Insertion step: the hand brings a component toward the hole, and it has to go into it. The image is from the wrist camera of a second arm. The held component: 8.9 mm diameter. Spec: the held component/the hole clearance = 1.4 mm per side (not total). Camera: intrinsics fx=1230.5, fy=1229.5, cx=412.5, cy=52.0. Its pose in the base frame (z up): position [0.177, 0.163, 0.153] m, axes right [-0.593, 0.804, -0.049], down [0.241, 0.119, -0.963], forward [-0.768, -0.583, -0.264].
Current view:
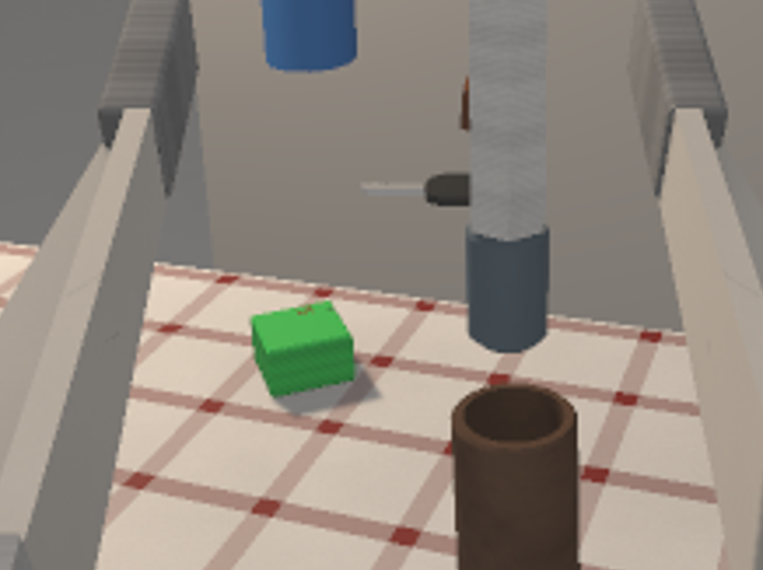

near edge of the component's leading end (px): (507, 353)
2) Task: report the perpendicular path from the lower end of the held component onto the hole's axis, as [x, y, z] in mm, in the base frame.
[-3.4, -1.7, 0.0]
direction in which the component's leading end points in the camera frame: [0.02, 0.95, 0.31]
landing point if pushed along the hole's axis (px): (510, 432)
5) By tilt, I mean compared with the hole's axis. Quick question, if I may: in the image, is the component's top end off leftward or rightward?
It is off 2° rightward.
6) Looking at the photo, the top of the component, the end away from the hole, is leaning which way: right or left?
right
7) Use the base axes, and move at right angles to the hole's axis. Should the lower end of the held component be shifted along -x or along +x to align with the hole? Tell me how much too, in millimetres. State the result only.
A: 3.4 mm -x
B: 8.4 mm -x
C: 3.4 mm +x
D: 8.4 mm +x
A
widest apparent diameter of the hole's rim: 101 px
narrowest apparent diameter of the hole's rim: 55 px
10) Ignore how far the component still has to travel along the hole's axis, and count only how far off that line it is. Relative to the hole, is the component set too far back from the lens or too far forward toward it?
Too far forward toward the lens, 3.7 mm.
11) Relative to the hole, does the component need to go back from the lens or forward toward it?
Back from the lens, 3.7 mm.
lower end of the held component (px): (507, 336)
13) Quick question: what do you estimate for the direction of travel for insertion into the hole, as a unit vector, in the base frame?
[0.00, 0.00, -1.00]
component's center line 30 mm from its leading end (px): (507, 79)
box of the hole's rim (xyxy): [463, 387, 564, 442]
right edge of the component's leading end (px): (538, 336)
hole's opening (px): (513, 414)
